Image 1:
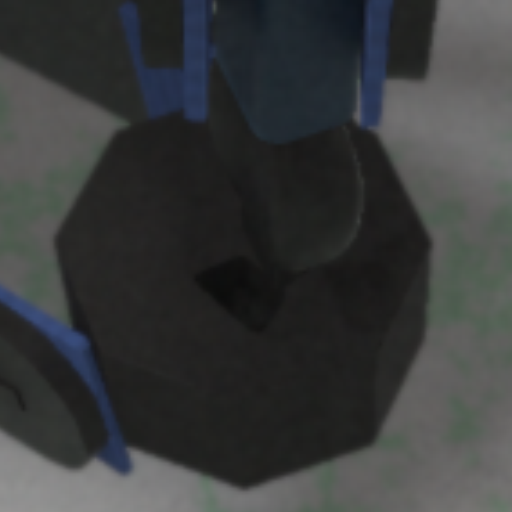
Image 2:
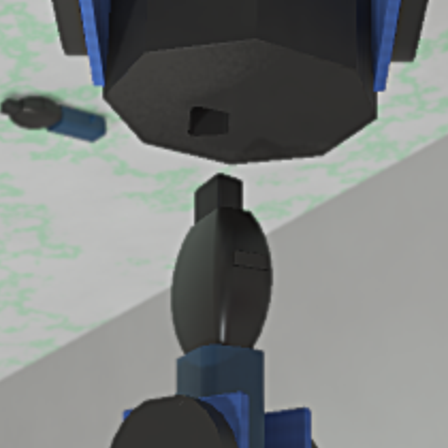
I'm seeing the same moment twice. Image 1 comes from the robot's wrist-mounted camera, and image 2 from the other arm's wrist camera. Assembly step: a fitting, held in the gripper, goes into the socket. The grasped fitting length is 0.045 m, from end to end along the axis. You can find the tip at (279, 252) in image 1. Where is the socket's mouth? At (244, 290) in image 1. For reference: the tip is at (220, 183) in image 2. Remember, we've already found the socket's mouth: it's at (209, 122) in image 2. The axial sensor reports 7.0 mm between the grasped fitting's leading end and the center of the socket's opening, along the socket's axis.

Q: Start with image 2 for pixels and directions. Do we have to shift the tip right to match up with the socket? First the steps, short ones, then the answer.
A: Tip at (220, 183), socket at (209, 122)
Gap along the axis ≈ 7.0 mm
Pushed straight in, it lands at (222, 133)
Its miss has a component of 12.8 px right
Scale that way ≈ 7.76 px/mm
Offset = 12.8 / 7.76 = 1.6 mm
Answer: No
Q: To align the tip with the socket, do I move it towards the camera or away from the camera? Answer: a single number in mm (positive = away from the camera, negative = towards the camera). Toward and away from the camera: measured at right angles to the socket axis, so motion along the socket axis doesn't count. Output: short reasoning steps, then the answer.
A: Image 2: tip at (220, 183), socket at (209, 122)
Image 1: tip at (279, 252), socket at (244, 290)
Let g be the gap along the axis, d the offset away from image 2's camera, and s the offset to the right in image 2
s ≈ 1.6 mm
In image 2 it looks 7.7 mm out along the axis: 0.9 g + 0.43 d = 7.7
In image 1 it looks 3.1 mm out along the axis: 0.57 g - 0.6 d + 0.56 s = 3.1
Solving: g = 7.1 mm, d = 3.1 mm
Answer: -3.1
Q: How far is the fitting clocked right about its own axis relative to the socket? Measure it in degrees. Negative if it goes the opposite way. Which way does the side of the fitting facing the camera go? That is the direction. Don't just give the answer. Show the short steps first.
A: Across its tip, its midline runs from (205, 181) to (235, 186)
Matched to the socket, that would run from (203, 183) to (237, 184)
So it's rolled about 21° right
Answer: 21
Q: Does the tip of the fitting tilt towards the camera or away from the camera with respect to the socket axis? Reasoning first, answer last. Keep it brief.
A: Tip at (220, 183)
20 mm back along its center line: (219, 334)
If it were straight, that would be at (215, 332)
The difference has a component of 1.7 px away from the camera
At about 2.21 px/mm, that's 1.7 / 2.21 = 0.8 mm
Its rear end leans asin(0.8 / 20) = 2° that way, so its tip points towards the camera
Answer: Towards
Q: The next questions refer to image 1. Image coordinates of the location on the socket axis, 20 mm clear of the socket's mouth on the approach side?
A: (234, 149)
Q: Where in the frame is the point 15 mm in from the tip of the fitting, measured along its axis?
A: (283, 142)
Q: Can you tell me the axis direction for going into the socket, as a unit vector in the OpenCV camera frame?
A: [0.00, 0.40, 0.92]
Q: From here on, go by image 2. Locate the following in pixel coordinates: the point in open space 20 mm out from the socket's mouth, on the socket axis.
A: (204, 271)
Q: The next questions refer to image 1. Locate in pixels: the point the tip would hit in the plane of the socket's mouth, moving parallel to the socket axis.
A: (281, 298)
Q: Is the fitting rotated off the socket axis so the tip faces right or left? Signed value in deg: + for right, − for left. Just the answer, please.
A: -3
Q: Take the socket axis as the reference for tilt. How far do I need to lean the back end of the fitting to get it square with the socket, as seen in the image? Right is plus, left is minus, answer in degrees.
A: -3°
